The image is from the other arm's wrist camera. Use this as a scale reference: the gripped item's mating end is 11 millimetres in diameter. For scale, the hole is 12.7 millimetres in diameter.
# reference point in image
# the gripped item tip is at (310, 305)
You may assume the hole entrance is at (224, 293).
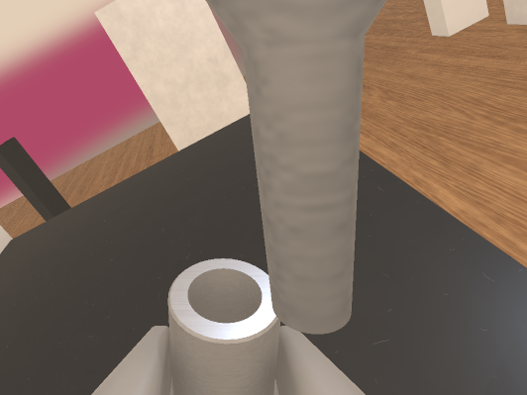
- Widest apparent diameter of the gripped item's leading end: 80 px
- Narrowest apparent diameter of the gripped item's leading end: 52 px
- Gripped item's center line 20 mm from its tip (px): (304, 137)
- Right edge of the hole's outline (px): (262, 297)
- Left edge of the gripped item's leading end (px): (272, 303)
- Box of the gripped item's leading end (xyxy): [272, 281, 351, 334]
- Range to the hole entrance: 6.4 cm
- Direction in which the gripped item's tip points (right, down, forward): [0.11, 0.96, 0.26]

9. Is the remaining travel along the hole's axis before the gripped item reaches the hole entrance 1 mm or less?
No
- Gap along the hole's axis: 1.3 cm
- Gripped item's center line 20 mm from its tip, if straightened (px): (331, 141)
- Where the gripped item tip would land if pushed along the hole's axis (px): (300, 381)

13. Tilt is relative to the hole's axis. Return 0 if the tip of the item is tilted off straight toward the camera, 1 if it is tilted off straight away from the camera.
0

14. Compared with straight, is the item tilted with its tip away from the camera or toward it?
It's tilted with its tip toward the camera.

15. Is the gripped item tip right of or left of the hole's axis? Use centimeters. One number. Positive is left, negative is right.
-1.2

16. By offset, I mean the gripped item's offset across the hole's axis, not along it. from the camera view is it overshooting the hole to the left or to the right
to the right

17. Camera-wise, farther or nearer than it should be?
Nearer

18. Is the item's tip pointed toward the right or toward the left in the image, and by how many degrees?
Toward the right, 7°

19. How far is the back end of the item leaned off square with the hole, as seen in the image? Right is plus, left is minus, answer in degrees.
-7°
